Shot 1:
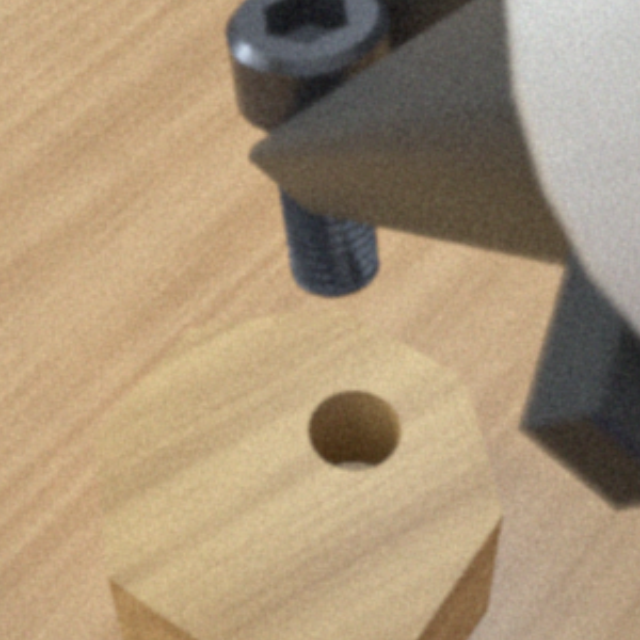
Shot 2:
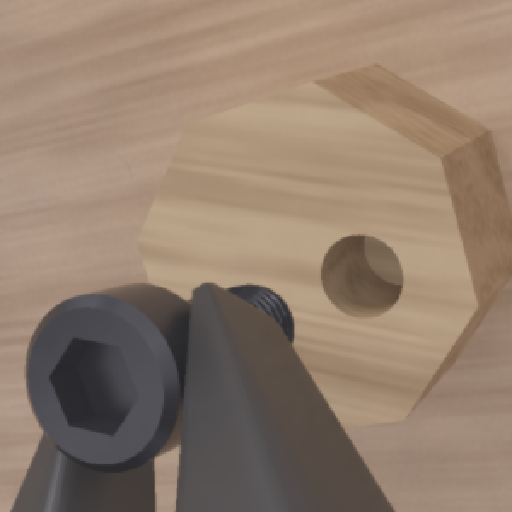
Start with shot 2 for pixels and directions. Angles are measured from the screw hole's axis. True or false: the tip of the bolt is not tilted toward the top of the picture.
True
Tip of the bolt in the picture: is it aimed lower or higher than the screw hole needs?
lower
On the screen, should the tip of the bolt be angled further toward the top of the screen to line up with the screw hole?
Yes
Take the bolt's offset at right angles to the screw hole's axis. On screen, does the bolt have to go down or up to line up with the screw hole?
Down
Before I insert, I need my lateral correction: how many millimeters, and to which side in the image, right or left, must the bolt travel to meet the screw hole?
1.3 mm, right
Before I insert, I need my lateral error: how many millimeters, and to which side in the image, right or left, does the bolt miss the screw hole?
1.3 mm, left
